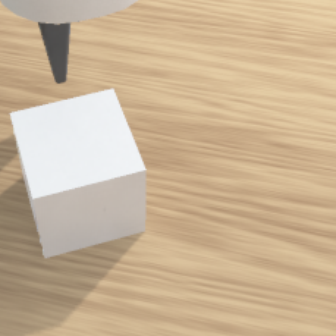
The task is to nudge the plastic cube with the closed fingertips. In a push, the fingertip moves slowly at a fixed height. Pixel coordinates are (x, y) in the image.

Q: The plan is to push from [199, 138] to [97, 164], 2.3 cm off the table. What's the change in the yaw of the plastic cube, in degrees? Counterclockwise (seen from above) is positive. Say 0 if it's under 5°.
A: 0

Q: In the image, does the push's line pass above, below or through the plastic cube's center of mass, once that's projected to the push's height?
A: Through it

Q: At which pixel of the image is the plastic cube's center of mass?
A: [79, 173]

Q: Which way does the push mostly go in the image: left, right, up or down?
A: left
